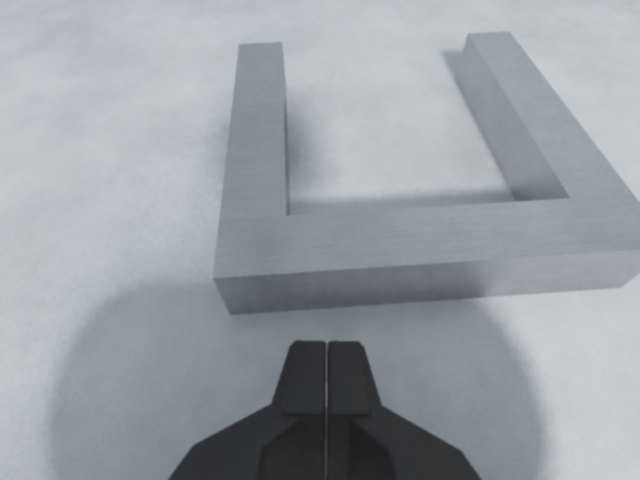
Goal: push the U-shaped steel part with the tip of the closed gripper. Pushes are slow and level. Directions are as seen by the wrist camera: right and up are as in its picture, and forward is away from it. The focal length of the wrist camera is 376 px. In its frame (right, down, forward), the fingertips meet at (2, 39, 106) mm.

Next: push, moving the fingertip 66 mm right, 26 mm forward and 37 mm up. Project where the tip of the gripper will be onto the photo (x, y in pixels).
(513, 245)

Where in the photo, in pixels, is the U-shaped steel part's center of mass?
(404, 169)

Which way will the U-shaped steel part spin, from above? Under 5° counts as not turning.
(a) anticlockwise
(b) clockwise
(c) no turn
a

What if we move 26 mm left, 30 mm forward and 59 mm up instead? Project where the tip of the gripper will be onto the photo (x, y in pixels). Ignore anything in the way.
(252, 184)

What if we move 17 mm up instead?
(326, 319)
